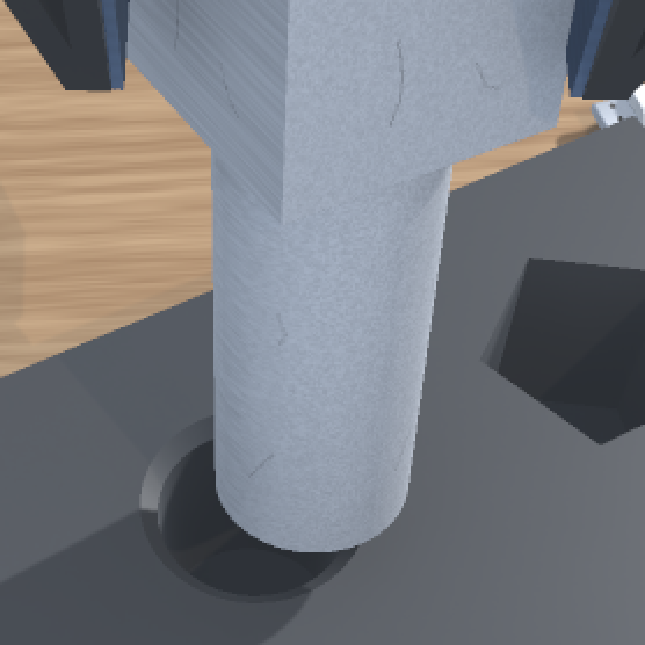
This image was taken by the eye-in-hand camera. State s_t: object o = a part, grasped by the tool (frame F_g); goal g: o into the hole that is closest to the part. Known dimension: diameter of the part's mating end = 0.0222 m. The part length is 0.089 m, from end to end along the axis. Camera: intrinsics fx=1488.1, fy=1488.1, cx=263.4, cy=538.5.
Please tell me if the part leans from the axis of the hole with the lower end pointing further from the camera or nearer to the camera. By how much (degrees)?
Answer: nearer, 9°
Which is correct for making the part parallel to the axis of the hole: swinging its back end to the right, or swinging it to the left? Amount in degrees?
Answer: right, 1°
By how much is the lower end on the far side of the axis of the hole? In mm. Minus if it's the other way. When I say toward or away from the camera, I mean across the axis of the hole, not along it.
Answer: -0.2
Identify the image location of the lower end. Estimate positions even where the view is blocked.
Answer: x=311, y=489
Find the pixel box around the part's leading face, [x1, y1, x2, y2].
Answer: [233, 433, 388, 549]
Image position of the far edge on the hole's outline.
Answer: x=261, y=422
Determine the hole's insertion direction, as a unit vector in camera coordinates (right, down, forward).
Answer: [-0.03, 0.51, 0.86]
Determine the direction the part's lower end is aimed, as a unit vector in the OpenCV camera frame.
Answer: [-0.02, 0.64, 0.77]
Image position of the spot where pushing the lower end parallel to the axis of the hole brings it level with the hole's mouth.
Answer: x=309, y=508
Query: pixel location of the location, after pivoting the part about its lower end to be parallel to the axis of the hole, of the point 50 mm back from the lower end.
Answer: x=343, y=180
